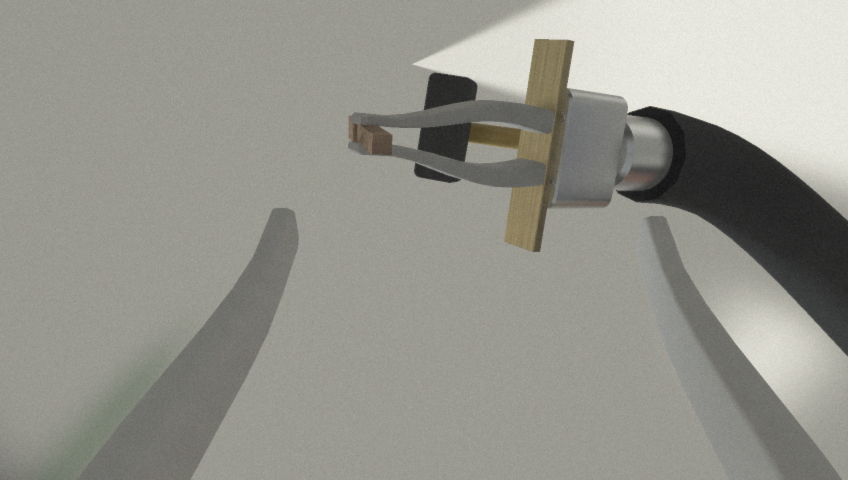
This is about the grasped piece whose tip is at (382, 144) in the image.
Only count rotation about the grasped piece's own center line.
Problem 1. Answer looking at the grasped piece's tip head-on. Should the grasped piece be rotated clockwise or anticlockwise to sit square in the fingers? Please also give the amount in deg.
Clockwise, 5°

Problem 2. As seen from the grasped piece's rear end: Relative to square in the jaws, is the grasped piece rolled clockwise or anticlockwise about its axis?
Clockwise
